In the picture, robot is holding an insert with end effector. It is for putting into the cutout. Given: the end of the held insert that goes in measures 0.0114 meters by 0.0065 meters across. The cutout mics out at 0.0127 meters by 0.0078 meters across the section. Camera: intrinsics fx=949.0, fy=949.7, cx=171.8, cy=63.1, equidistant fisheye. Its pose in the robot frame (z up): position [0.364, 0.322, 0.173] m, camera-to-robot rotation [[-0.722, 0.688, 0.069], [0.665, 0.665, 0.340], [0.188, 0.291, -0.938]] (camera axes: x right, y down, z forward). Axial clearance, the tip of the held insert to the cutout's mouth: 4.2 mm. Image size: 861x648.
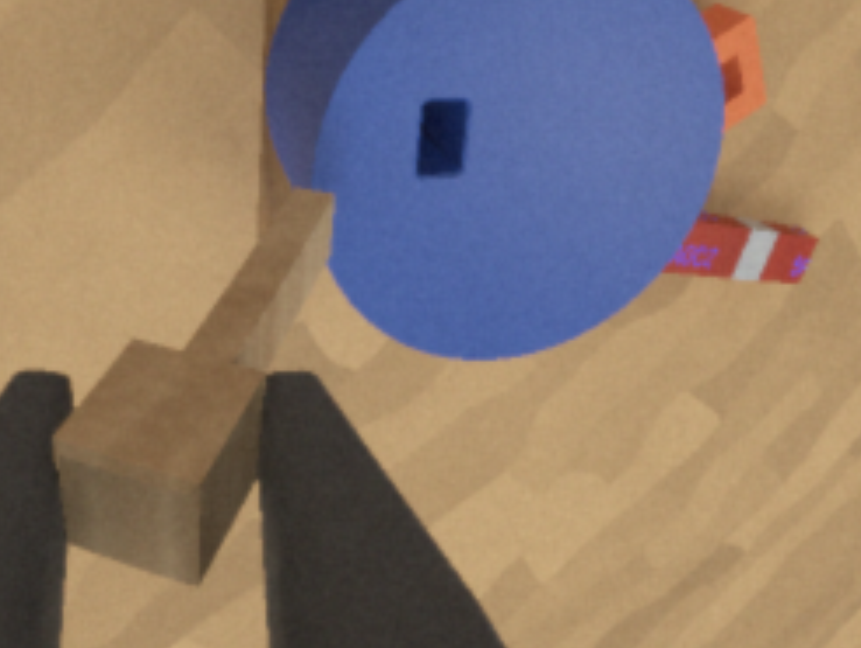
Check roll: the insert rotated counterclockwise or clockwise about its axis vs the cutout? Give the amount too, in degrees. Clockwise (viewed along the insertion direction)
0°
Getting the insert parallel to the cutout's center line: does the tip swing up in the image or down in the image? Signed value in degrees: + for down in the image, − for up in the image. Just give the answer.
3
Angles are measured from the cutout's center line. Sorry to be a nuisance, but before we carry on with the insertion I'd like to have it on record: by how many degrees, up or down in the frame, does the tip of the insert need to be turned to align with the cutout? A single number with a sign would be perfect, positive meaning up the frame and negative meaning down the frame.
-3°
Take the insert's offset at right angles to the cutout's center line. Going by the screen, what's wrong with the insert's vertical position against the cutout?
It's low
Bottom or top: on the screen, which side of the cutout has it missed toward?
bottom
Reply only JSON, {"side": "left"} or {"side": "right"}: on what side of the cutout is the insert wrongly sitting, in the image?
{"side": "left"}
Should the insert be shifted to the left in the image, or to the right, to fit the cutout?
It should be shifted to the right.
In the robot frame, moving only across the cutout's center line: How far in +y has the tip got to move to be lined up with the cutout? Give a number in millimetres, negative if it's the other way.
6
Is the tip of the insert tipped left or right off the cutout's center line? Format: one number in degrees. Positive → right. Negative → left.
28
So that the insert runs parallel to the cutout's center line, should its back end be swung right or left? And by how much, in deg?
Right, 28°
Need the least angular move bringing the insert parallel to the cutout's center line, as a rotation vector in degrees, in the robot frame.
[-17, -23, 0]
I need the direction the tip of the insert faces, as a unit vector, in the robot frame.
[-0.45, 0.35, -0.82]
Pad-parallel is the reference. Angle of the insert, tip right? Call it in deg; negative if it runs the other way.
24
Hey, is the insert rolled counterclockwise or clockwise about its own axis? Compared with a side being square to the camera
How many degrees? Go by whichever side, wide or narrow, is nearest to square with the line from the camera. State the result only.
Counterclockwise, 23°
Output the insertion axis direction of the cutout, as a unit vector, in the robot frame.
[-0.09, 0.08, -0.99]
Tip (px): (312, 222)
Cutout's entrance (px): (443, 139)
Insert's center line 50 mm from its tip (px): (185, 426)
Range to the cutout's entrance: 15.3 cm
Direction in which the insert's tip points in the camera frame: [0.40, -0.32, 0.86]
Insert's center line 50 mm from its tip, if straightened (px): (403, 424)
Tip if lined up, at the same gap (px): (452, 149)
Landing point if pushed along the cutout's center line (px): (306, 210)
